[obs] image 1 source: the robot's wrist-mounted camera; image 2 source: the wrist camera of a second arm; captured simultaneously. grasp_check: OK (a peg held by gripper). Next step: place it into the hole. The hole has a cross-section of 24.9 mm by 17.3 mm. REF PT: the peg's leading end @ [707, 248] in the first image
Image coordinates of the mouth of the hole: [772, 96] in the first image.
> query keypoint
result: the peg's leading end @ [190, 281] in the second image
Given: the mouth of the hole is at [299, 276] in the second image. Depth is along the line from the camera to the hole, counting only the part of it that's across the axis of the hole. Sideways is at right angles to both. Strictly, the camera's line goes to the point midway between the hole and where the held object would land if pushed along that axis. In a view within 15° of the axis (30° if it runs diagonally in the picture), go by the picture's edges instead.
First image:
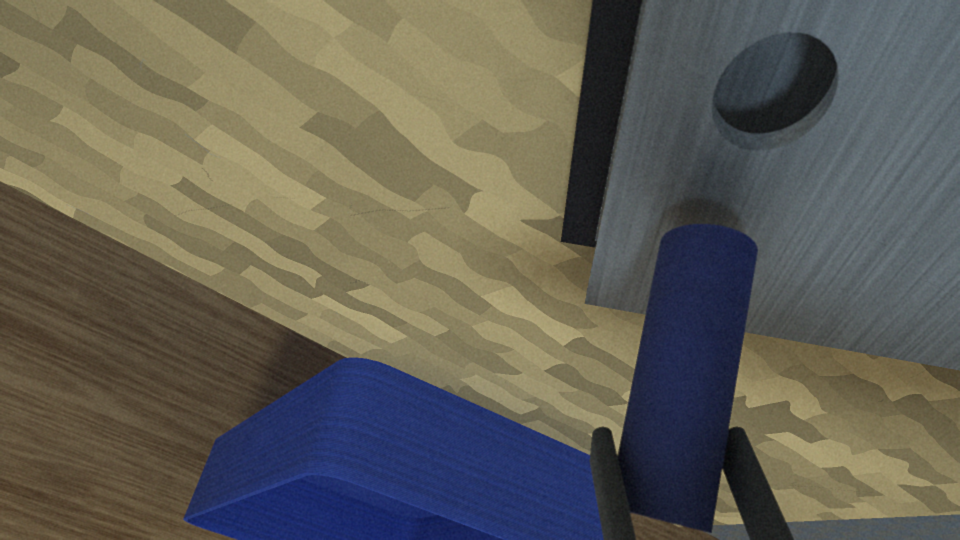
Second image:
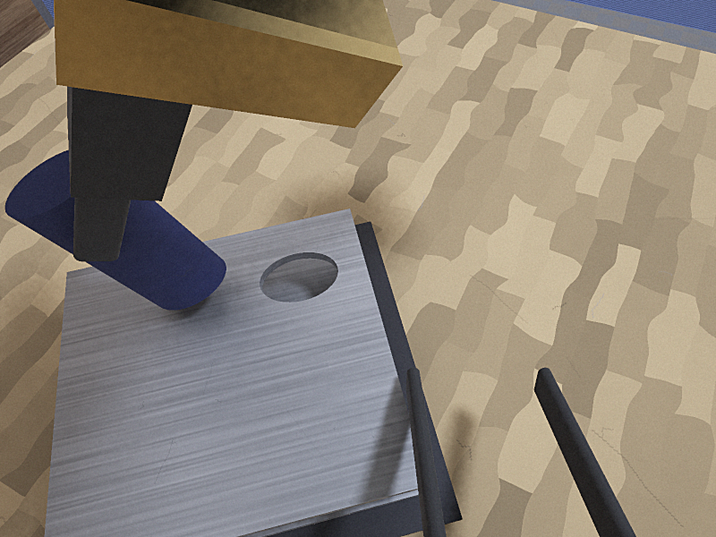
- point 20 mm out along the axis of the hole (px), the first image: [769, 200]
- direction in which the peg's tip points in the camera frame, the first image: [0.24, -0.94, 0.26]
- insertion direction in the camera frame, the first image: [0.21, -0.84, 0.51]
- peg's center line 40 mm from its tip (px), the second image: [82, 204]
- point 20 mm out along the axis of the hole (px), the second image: [287, 241]
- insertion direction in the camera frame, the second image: [0.06, 0.50, 0.86]
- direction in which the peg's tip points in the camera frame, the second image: [0.32, 0.46, 0.82]
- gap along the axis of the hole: 0.008 m
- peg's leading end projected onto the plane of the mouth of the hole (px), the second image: [199, 294]
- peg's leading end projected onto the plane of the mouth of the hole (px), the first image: [709, 214]
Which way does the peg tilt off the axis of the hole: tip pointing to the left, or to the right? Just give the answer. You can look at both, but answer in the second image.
right
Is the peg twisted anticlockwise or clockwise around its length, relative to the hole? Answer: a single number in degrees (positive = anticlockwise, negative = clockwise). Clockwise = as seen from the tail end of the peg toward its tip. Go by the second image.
0
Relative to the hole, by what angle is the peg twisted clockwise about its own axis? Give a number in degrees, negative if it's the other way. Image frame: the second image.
0
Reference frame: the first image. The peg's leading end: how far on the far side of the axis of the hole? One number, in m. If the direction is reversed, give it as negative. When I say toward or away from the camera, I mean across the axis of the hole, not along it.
0.030
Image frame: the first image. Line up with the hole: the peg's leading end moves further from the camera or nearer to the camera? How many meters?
nearer, 0.030 m
